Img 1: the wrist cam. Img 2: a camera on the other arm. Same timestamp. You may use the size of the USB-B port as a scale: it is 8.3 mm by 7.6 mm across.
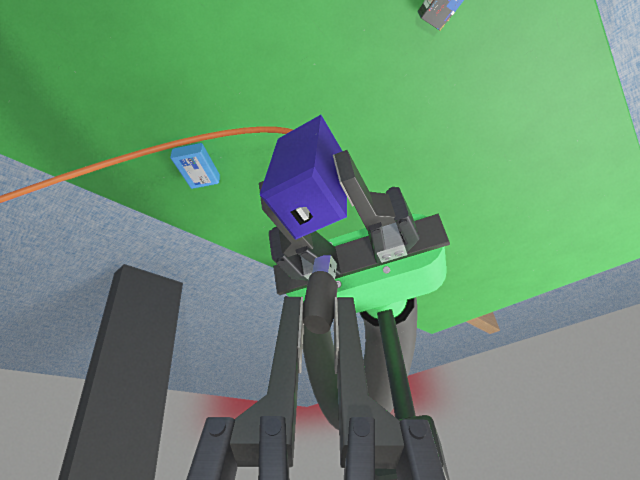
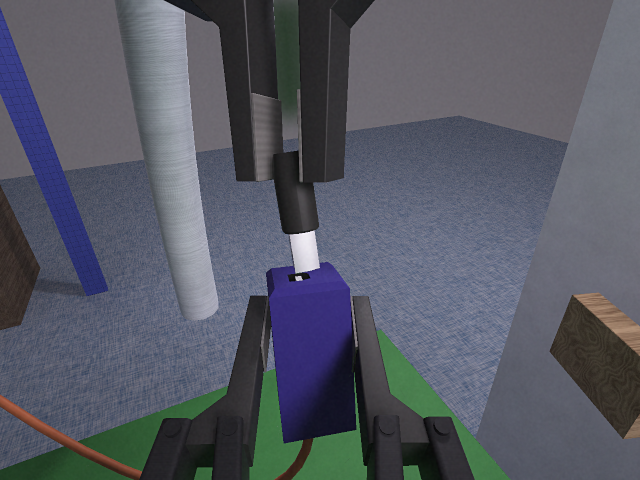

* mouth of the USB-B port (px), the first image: [302, 215]
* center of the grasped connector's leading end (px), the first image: [326, 261]
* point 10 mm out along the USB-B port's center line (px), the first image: [300, 229]
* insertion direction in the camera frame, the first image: [0.05, -0.64, 0.77]
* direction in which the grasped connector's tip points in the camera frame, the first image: [0.12, -0.65, 0.75]
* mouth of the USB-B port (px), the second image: [298, 276]
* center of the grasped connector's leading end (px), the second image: [306, 268]
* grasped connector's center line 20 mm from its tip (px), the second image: [296, 202]
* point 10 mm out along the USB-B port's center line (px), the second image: [296, 250]
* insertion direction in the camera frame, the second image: [0.06, 0.97, 0.23]
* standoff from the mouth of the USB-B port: 9.6 mm
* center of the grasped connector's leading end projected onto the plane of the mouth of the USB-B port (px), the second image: [308, 298]
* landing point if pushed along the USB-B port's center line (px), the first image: [327, 247]
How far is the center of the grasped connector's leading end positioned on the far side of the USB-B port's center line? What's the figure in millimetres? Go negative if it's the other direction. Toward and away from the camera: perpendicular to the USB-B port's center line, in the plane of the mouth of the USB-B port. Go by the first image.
16.9
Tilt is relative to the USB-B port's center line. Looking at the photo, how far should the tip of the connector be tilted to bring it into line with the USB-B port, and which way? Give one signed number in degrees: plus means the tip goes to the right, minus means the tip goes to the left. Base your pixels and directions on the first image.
-4°
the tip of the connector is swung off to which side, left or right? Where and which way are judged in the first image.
right
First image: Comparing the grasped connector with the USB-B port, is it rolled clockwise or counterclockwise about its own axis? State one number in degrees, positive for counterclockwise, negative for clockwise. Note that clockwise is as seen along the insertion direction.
-1
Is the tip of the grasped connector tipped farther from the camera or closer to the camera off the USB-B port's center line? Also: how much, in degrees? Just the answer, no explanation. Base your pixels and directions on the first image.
1° closer
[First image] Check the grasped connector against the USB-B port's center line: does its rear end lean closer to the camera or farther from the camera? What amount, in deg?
1° farther
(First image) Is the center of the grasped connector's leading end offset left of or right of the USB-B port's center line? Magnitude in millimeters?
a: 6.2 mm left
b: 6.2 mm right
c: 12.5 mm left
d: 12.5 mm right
d
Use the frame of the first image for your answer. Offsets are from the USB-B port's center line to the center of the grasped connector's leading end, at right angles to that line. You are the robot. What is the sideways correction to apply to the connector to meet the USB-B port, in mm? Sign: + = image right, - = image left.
-12.5 mm
